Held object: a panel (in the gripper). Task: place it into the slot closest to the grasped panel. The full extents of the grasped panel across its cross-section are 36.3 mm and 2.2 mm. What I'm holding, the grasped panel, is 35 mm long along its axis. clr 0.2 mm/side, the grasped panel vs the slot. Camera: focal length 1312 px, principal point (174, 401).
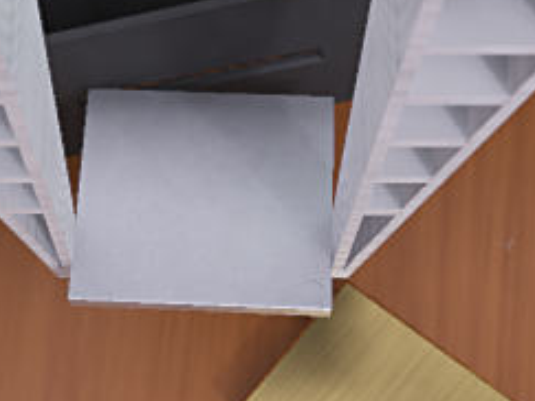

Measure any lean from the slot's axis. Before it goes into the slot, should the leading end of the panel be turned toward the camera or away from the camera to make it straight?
toward
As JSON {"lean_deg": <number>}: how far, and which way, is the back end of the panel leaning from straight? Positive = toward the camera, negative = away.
{"lean_deg": 6}
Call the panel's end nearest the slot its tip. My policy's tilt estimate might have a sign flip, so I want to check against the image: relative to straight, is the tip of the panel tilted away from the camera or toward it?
The tip is tilted away from the camera.
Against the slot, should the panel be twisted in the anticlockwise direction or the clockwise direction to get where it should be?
anticlockwise
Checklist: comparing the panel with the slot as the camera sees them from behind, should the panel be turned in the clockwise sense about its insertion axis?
No
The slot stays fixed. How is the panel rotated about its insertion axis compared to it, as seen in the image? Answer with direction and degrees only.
clockwise 12 degrees
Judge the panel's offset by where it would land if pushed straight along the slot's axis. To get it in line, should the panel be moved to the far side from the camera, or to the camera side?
To the far side from the camera, 1.3 mm.
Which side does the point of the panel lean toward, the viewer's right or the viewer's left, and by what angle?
The viewer's right, 8°
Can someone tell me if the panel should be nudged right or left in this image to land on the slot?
It should be nudged left.
